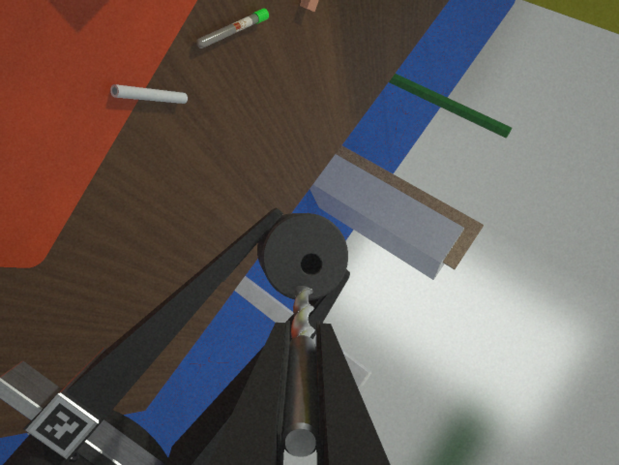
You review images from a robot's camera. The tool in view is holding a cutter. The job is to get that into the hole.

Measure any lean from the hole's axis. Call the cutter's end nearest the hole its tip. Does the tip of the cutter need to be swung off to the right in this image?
No.
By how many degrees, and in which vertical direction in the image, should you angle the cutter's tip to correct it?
9° down
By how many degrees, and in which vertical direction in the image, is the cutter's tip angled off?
9° up
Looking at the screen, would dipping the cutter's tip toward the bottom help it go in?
Yes
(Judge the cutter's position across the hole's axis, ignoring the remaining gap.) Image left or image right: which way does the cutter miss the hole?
Image left
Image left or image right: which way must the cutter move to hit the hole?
Image right
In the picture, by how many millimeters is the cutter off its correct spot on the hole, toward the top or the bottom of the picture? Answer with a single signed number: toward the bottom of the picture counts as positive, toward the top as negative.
+9.2 mm
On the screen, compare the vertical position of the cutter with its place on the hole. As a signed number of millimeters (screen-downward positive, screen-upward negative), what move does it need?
-9.2 mm
